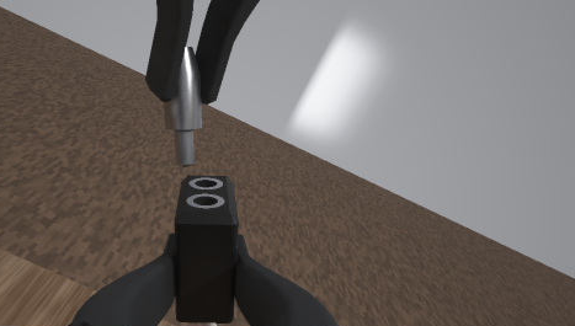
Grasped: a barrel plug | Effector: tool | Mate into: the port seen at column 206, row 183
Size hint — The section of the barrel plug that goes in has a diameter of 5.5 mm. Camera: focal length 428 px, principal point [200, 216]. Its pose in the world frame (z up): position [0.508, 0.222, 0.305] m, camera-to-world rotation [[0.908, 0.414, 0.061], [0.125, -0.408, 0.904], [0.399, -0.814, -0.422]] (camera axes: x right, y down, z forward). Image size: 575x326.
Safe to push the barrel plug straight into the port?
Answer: Not yet. Swing the barrel plug's back end 2° to the right and 7° nearer to the camera, pivoting on its tip. Move the barrel plug 6.0 mm to the right and 9.5 mm nearer to the camera. Then guide it straight in.
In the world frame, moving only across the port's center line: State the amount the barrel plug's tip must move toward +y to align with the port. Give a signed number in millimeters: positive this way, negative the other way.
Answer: -8.6
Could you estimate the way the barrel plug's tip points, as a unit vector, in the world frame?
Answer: [0.44, -0.12, -0.89]
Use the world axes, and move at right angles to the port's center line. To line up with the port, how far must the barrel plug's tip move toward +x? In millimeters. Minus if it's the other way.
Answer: 6.7
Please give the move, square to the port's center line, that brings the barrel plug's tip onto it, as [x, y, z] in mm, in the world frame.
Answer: [6.7, -8.6, 2.8]
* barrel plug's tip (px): [185, 165]
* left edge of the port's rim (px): [194, 183]
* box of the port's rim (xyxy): [194, 179, 217, 187]
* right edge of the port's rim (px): [217, 183]
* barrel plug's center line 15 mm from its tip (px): [182, 113]
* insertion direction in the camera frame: [-0.01, 0.91, 0.41]
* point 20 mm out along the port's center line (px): [207, 110]
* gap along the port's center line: 2.1 mm
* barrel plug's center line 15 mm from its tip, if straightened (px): [184, 114]
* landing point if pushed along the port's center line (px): [185, 172]
